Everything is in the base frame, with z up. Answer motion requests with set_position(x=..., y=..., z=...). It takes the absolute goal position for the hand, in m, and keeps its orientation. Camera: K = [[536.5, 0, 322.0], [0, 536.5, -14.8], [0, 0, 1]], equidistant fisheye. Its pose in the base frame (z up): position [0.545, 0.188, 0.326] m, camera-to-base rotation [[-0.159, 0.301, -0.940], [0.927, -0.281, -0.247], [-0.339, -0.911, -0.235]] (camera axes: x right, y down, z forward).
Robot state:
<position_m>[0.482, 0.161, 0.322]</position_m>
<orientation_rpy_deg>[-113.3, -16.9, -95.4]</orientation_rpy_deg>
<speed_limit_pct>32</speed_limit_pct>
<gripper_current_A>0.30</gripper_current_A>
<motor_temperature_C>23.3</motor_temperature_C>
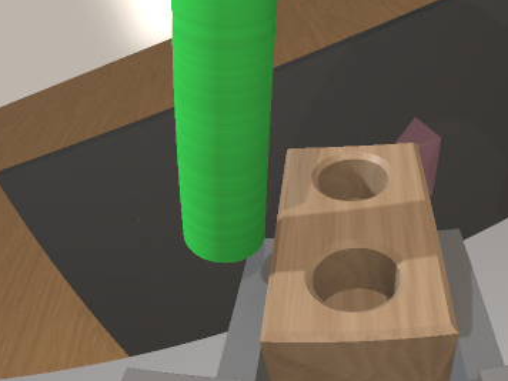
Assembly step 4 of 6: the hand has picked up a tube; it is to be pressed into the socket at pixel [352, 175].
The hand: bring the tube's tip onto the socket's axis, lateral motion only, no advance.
set_position(x=0.457, y=0.181, z=0.316)
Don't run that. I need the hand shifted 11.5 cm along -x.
set_position(x=0.367, y=0.161, z=0.322)
